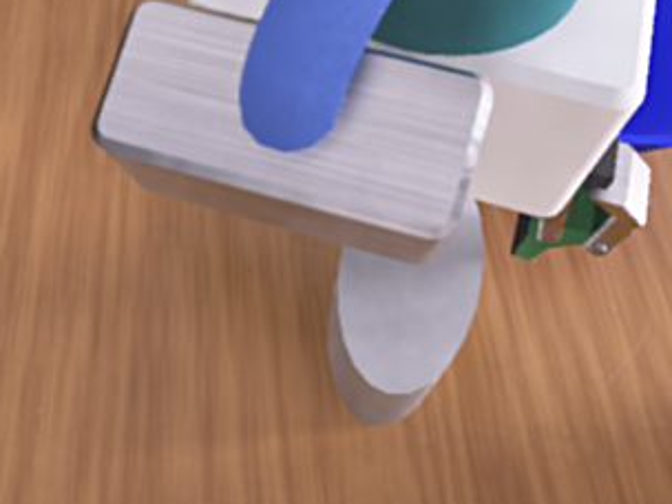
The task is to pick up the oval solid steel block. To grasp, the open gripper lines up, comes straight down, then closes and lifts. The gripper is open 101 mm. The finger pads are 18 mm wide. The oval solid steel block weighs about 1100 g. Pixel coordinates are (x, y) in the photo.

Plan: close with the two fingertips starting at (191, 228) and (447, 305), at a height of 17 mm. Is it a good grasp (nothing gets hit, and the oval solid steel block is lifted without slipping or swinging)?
No
